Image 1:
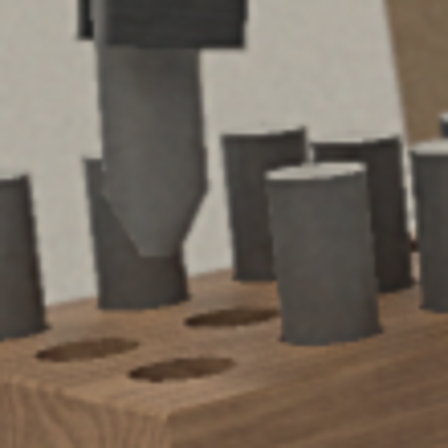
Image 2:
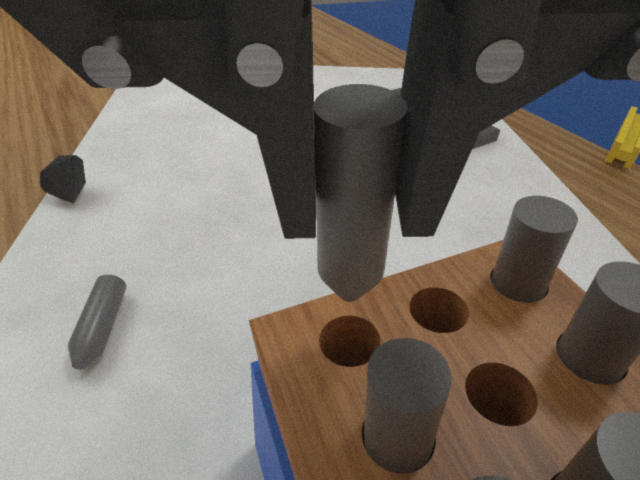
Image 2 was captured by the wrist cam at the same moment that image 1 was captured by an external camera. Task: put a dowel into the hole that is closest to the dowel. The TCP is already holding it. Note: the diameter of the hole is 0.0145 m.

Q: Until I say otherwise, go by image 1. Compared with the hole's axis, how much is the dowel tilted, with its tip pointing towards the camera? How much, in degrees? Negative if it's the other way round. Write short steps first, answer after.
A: If it were straight, the dowel would be seen about 81° from end-on
It's seen about 83° from end-on
Its back end leans 83 - 81 = 2° farther from the camera, so its tip points closer to the camera
=> +2
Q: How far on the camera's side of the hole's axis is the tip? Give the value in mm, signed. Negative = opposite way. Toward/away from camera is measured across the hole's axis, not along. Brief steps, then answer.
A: Image 1: tip at (161, 254), hole at (182, 369)
Image 2: tip at (349, 292), hole at (349, 339)
Let g be the gap along the axis, d the offset away from image 1's camera, and s the offset to the right in image 1
s ≈ -1.2 mm
In image 1 it looks 15.3 mm out along the axis: 0.98 g + 0.2 d = 15.3
In image 2 it looks -0.1 mm across the axis (right is positive): 0.99 d - 0.13 s = -0.1
Solving: g = 15.7 mm, d = -0.3 mm
=> +0.3
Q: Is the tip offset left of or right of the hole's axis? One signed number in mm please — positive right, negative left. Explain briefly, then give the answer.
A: Tip at (161, 254), hole at (182, 369)
Gap along the axis ≈ 15.7 mm
Pushed straight in, it lands at (173, 370)
Its miss has a component of 8.9 px left
Scale that way ≈ 7.68 px/mm
Offset = 8.9 / 7.68 = 1.2 mm
=> -1.2
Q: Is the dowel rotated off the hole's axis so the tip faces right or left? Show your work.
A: Tip at (161, 254)
20 mm back along its center line: (151, 102)
If it were straight, that would be at (145, 103)
The difference has a component of 6.3 px right
At about 7.8 px/mm, that's 6.3 / 7.8 = 0.8 mm
Its back end leans asin(0.8 / 20) = 2° that way, so its tip points left
=> left
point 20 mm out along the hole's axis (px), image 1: (166, 220)
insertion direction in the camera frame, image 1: [0.07, 0.98, 0.17]
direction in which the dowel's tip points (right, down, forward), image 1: [0.04, 0.99, 0.13]
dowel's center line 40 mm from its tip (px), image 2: (358, 126)
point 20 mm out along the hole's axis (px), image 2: (349, 282)
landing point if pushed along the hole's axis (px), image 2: (349, 335)
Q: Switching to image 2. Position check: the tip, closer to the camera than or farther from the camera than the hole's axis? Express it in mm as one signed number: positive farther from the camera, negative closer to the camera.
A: +1.2
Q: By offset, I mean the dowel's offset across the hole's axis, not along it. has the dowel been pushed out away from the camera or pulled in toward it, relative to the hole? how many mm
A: pushed out away from the camera, 1.2 mm
